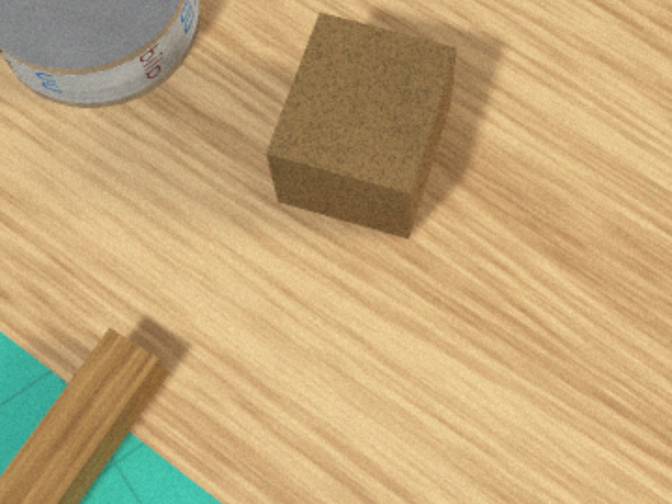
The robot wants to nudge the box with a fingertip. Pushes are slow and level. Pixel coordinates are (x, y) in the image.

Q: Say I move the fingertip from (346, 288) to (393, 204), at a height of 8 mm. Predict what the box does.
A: It slides, and turns counterclockwise by about 20° (seen from above).
